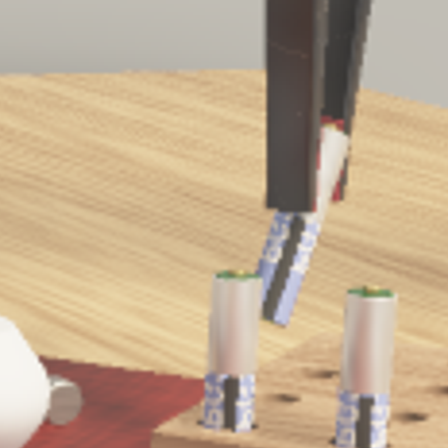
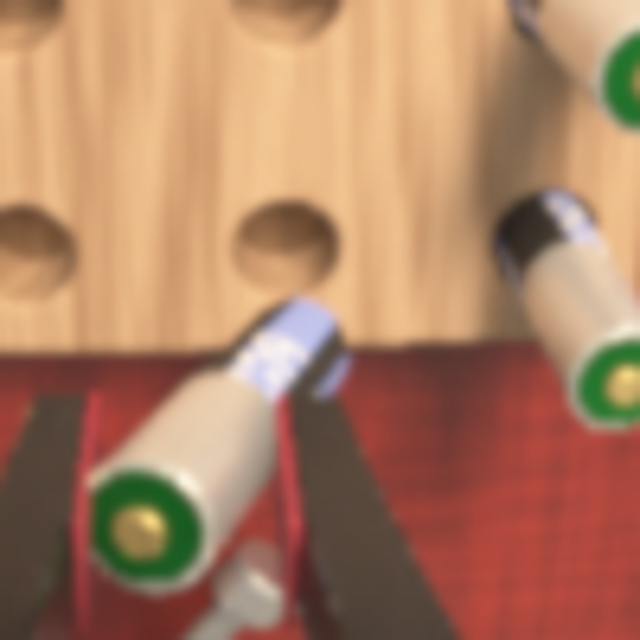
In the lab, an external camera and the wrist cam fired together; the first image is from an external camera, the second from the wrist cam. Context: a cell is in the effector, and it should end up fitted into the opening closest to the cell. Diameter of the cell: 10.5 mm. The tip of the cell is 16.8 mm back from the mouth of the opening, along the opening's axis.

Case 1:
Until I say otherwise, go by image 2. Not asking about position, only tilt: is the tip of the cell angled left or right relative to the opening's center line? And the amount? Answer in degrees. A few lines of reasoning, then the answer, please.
Tip at (297, 348)
30 mm back along its center line: (203, 458)
If it were straight, that would be at (322, 519)
The difference has a component of 108.4 px left
At about 12.43 px/mm, that's 108.4 / 12.43 = 8.7 mm
Its back end leans asin(8.7 / 30) = 17° that way, so its tip points right
Final answer: right, 17 degrees
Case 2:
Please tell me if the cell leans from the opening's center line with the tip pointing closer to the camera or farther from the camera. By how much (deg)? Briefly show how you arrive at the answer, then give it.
Tip at (297, 348)
30 mm back along its center line: (203, 458)
If it were straight, that would be at (322, 519)
The difference has a component of 64.2 px closer to the camera
At about 10.17 px/mm, that's 64.2 / 10.17 = 6.3 mm
Its back end leans asin(6.3 / 30) = 12° that way, so its tip points farther from the camera
Final answer: farther, 12 degrees
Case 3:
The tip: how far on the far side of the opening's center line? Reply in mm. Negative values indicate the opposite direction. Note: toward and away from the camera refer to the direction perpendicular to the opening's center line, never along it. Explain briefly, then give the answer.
Image 2: tip at (297, 348), opening at (286, 252)
Image 1: tip at (263, 320), opening at (271, 396)
Let g be the gap along the axis, d the offset away from image 2's camera, and s the offset to the right in image 2
s ≈ -0.4 mm
In image 2 it looks 9.6 mm out along the axis: 0.42 g + 0.91 d = 9.6
In image 1 it looks 16.5 mm out along the axis: 0.97 g + 0.04 d - 0.23 s = 16.5
Solving: g = 16.8 mm, d = 2.8 mm
Final answer: 2.8
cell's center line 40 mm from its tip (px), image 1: (322, 147)
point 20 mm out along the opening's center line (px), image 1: (277, 307)
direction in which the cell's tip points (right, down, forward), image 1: [-0.32, 0.95, 0.00]
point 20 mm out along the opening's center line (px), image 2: (299, 337)
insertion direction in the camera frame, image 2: [0.00, -0.27, 0.96]
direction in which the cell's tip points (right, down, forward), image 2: [0.32, -0.10, 0.94]
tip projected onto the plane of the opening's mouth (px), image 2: (286, 276)
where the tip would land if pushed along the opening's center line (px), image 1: (258, 394)
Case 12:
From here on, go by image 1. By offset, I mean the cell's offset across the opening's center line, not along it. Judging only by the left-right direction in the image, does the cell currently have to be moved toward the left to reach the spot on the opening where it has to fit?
No
